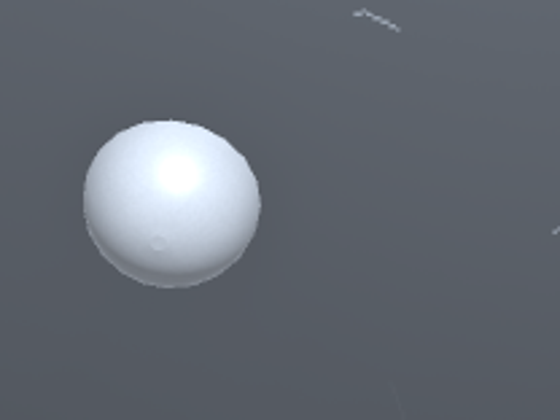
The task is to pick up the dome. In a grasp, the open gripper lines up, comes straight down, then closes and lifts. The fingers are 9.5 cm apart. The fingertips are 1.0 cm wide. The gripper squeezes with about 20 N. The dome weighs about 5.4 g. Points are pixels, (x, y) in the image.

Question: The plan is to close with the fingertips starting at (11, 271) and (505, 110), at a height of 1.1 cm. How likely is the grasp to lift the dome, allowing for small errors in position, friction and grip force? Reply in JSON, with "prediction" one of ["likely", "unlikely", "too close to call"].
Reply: {"prediction": "too close to call"}
